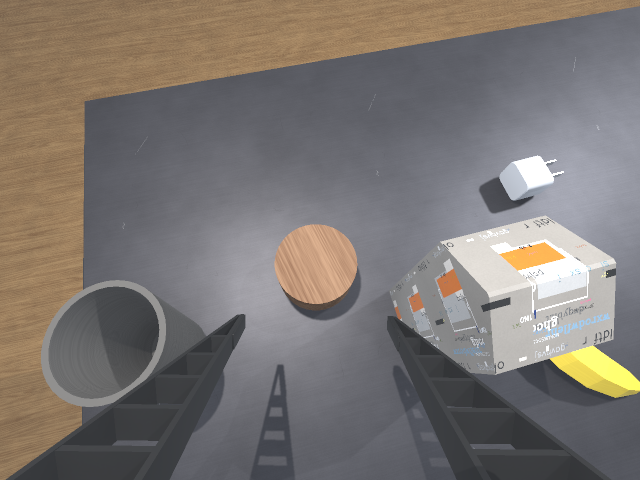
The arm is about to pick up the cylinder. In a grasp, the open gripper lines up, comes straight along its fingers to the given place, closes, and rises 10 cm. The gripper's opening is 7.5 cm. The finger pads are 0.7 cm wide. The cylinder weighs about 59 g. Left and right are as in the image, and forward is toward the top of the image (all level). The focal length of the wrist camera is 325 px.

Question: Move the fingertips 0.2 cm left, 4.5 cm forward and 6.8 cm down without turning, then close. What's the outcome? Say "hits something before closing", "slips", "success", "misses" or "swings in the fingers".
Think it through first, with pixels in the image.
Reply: Open fingertips: (265, 271) and (362, 272)
Their height above the table: 2.2 cm
Way in: clear.
The fingers overlap it by 1.4 cm from their tips.
Width at the pads: 6.1 cm
Once gripped, the pads press on it head-on.
Weight: about 59 g
Center of mass: (316, 268)
The pads can hold that.
Answer: success
